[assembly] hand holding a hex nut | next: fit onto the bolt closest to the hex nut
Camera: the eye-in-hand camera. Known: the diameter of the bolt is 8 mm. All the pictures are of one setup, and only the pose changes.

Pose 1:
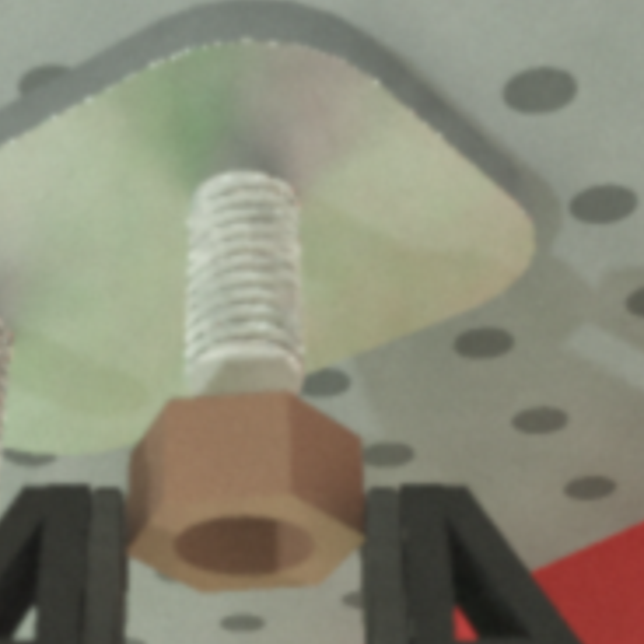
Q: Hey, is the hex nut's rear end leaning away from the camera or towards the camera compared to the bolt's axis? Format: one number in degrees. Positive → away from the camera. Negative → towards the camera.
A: 0
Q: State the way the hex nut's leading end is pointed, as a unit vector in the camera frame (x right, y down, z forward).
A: [0.00, -0.72, 0.69]

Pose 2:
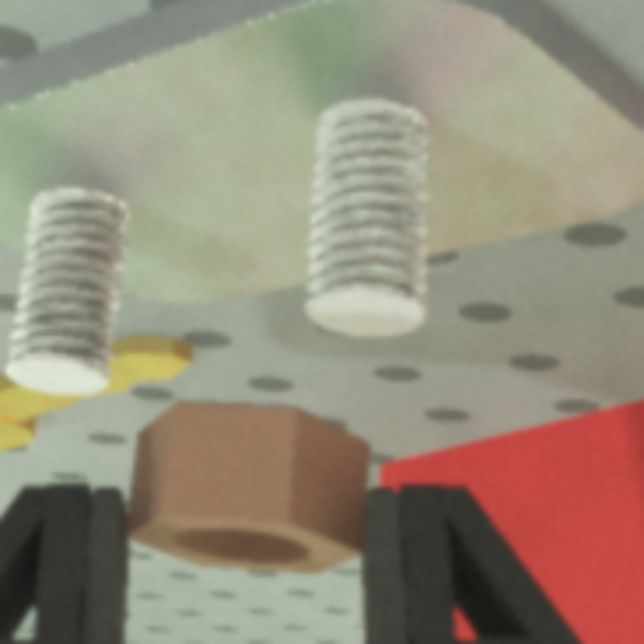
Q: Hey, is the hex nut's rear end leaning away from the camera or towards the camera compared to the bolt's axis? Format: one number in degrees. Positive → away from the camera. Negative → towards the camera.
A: 0
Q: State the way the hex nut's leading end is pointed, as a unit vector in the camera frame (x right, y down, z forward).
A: [0.10, -0.84, 0.54]

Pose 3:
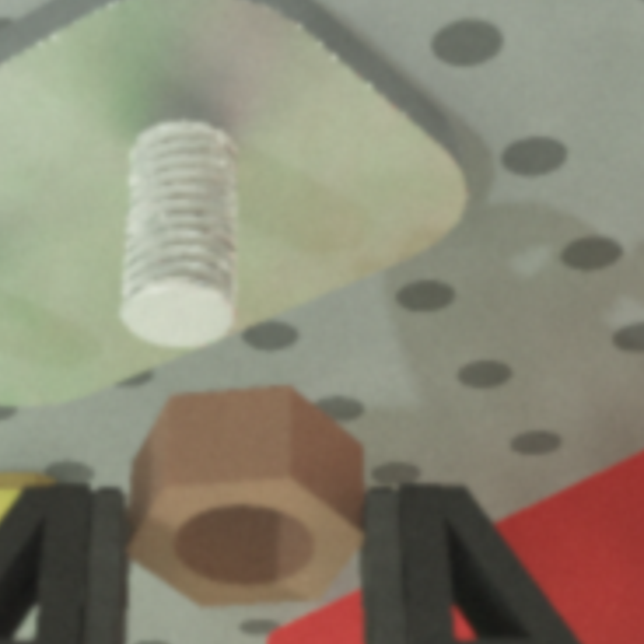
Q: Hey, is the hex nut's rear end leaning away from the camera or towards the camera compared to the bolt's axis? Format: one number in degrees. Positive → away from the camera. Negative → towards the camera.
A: -9
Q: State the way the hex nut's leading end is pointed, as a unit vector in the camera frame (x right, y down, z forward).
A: [0.02, -0.61, 0.79]

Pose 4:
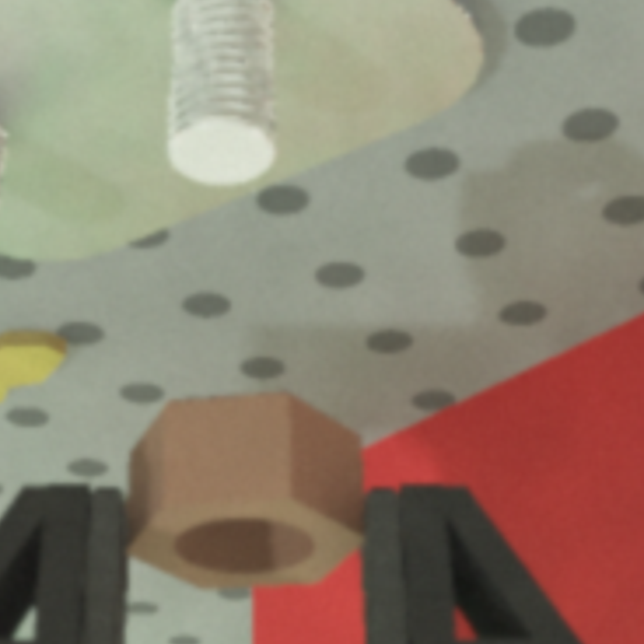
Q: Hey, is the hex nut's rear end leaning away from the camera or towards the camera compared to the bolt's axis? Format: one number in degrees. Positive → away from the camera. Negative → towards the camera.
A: 0
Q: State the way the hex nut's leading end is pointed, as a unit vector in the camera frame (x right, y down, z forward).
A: [0.00, -0.74, 0.67]

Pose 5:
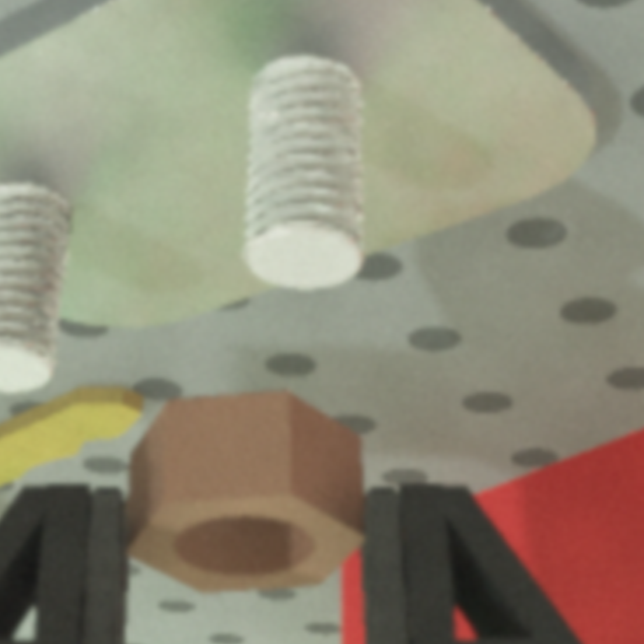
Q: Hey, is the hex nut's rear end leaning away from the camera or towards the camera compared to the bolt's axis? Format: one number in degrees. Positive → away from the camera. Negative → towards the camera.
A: -4
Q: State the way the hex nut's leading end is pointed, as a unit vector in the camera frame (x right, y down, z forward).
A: [0.00, -0.72, 0.69]
